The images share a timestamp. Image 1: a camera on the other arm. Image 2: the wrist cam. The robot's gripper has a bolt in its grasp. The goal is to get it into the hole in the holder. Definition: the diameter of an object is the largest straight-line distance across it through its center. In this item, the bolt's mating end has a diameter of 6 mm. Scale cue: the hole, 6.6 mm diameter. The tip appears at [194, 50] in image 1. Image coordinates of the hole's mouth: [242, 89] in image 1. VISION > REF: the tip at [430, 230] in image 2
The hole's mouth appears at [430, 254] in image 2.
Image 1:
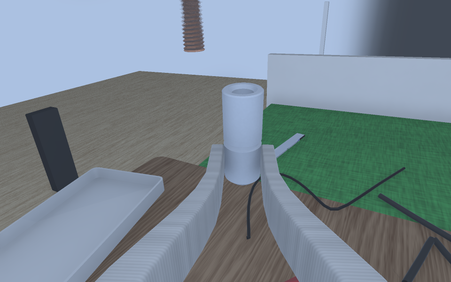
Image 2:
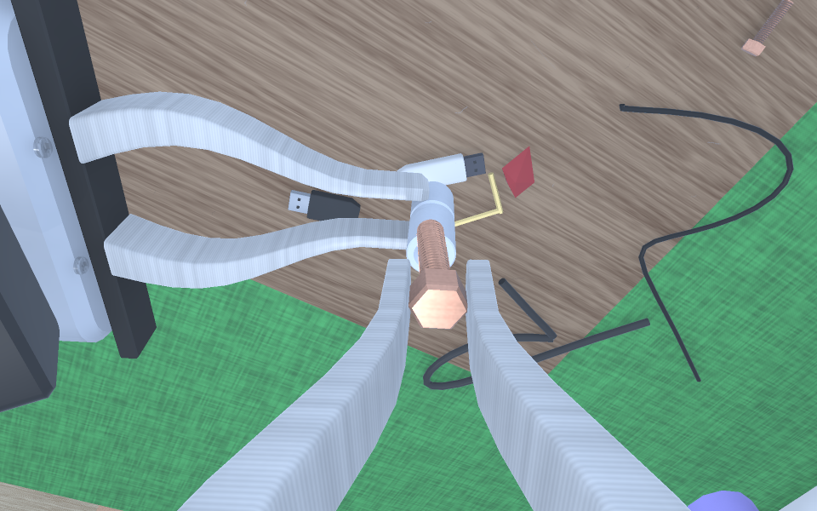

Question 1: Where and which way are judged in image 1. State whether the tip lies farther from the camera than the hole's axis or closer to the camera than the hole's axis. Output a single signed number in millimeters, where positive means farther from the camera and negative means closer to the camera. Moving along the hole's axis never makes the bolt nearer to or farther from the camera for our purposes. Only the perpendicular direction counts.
0
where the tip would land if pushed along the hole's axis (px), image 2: [431, 206]
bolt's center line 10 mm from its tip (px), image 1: [191, 10]
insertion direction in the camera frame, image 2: [0.06, -0.54, 0.84]
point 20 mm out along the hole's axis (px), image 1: [243, 15]
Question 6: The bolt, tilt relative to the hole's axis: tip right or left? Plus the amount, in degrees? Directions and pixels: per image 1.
right, 0.1°
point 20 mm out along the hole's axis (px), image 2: [429, 303]
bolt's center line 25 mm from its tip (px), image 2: [438, 300]
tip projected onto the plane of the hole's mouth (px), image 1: [197, 91]
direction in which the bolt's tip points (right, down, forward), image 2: [-0.02, -0.54, 0.84]
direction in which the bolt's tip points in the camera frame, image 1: [0.03, 0.89, 0.45]
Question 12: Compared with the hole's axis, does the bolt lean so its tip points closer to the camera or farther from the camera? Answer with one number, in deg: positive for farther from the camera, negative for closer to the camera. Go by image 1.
-4.4
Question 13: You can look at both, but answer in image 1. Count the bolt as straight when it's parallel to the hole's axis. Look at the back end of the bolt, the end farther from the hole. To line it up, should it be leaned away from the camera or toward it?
Toward it
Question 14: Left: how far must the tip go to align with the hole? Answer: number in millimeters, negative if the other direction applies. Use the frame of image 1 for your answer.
-13
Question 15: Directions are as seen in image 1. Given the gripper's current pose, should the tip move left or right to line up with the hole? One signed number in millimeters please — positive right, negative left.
+13
